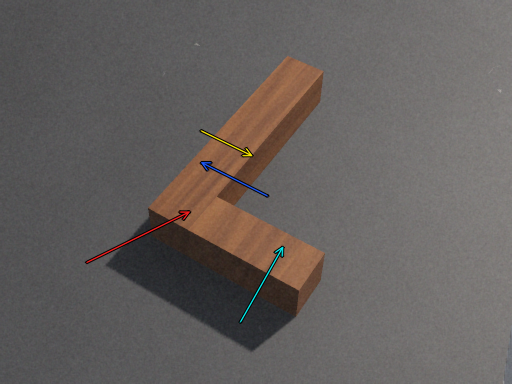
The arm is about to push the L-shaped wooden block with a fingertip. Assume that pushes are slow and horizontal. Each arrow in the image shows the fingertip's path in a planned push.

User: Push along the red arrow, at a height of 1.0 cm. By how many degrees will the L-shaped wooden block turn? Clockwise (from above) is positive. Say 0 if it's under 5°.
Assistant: 0
